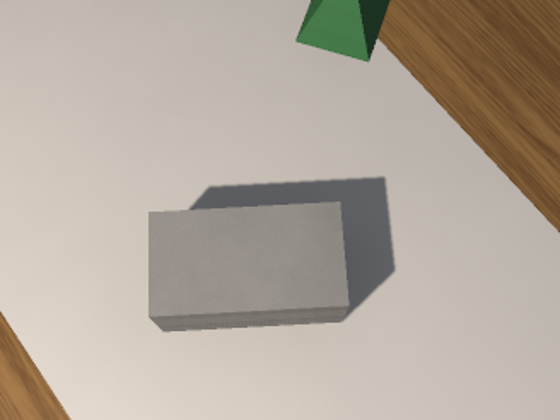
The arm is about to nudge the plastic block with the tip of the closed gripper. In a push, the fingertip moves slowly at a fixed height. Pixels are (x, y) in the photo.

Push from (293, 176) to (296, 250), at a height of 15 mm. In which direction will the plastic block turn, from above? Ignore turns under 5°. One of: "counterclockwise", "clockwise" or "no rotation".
clockwise
